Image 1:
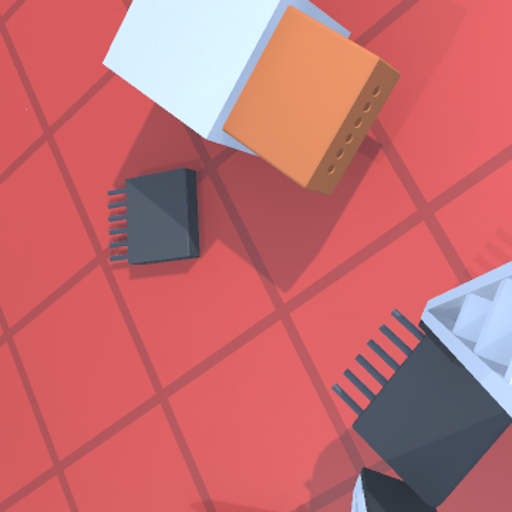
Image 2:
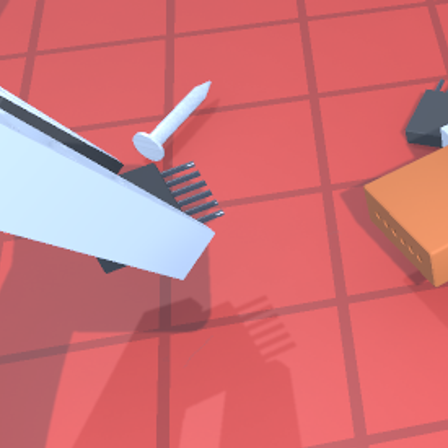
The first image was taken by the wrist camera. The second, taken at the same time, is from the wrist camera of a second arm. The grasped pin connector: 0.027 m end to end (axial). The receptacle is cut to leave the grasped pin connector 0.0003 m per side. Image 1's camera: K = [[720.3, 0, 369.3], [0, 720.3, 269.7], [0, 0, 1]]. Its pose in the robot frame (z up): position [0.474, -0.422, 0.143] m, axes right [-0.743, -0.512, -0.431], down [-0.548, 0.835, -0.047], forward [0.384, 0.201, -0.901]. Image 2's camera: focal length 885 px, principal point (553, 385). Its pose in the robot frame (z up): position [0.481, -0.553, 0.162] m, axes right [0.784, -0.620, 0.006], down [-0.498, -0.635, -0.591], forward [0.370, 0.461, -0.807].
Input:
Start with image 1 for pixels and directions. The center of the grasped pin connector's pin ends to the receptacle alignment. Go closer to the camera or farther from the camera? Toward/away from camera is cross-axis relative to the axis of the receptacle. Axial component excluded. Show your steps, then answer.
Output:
Image 1: leading end at (363, 349), receptacle at (353, 130)
Image 2: leading end at (208, 187), receptacle at (398, 236)
Let g be the gap along the axis, d the offset away from image 1's camera, and s the offset downward in image 1
s ≈ 32.2 mm
In image 1 it looks 21.9 mm out along the axis: 0.87 g + 0.49 d - 0.06 s = 21.9
In image 2 it looks -28.7 mm across the axis (down is positive): 0.55 d - 0.84 s = -28.7
Solving: g = 29.1 mm, d = -3.0 mm
Answer: Farther

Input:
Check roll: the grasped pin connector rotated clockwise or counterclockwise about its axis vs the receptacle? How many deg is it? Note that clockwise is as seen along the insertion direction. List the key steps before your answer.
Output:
Across its leading end, its midline runs from (332, 388) to (395, 309)
Matched to the receptacle, that would run from (334, 387) to (393, 309)
So it's rolled about 4° clockwise
Answer: Clockwise, 4 degrees

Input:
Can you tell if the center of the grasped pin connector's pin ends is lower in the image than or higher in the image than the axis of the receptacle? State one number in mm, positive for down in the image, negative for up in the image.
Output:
32.2

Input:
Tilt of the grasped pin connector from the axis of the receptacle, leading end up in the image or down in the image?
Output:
Up
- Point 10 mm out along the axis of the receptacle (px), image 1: (392, 155)
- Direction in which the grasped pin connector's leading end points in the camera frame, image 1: [-0.69, -0.62, 0.37]
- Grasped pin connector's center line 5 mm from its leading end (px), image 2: (186, 195)
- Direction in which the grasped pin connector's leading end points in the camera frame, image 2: [0.84, -0.44, 0.33]
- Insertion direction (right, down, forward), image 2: [0.78, -0.50, 0.37]
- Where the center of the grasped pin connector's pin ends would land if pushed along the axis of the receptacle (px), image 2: (323, 136)
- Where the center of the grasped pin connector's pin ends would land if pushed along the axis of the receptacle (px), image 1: (251, 260)

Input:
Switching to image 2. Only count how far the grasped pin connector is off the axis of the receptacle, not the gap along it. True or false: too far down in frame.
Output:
False

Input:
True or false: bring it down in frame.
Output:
True

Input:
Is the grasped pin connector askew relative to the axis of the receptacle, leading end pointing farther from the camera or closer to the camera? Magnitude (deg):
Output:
Closer, 4 degrees

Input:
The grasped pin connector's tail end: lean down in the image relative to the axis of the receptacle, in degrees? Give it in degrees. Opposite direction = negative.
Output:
-4

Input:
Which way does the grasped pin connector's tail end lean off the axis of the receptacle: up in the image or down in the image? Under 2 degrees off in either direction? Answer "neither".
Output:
Up
